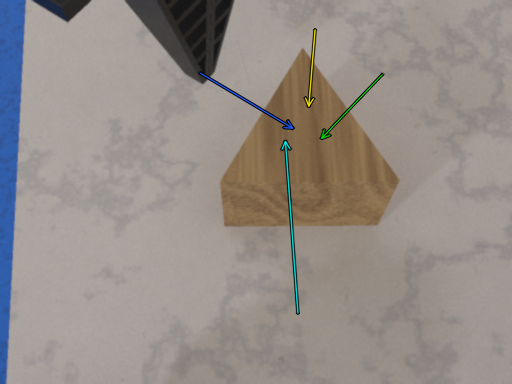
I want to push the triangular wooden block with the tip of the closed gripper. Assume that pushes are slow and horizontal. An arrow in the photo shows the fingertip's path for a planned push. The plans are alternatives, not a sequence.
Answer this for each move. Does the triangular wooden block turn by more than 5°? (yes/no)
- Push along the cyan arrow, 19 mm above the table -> yes
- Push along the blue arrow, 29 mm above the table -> yes
